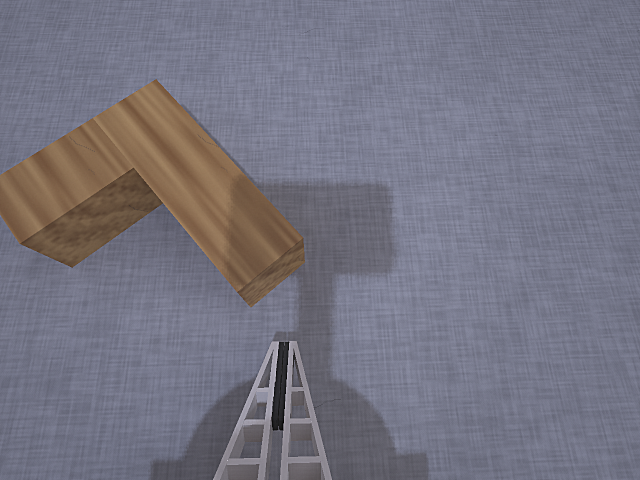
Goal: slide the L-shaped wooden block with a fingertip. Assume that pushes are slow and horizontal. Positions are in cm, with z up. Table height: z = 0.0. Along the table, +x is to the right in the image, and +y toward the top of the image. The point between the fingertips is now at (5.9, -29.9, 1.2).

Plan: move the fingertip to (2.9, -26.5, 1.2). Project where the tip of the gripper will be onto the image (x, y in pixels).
(213, 257)

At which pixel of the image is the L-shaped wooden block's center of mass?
(163, 194)

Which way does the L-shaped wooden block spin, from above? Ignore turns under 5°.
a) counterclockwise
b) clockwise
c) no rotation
c

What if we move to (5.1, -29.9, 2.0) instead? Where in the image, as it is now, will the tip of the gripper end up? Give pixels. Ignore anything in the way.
(262, 343)
